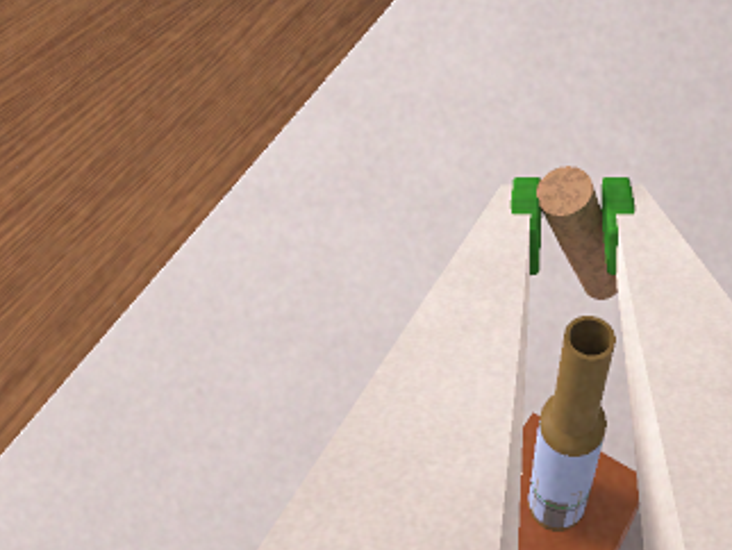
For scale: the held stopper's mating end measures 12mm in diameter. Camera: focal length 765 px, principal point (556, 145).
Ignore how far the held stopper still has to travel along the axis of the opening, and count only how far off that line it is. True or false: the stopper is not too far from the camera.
True

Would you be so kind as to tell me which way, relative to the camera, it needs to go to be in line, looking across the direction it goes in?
Away from the camera

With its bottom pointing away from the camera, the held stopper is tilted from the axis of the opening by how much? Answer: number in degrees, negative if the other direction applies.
15

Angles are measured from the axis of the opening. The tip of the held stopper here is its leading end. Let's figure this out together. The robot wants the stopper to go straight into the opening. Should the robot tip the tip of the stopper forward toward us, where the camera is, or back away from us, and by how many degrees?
Forward toward us, 15 degrees.

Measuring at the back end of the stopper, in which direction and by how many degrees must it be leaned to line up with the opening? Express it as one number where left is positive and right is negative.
-16°
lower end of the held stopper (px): (602, 281)
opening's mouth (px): (590, 337)
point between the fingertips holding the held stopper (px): (571, 196)
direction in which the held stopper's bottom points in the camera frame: [0.23, 0.58, 0.78]
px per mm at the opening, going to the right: 3.3
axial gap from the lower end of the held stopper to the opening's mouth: 36 mm
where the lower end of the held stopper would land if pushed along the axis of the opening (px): (587, 357)
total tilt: 22°
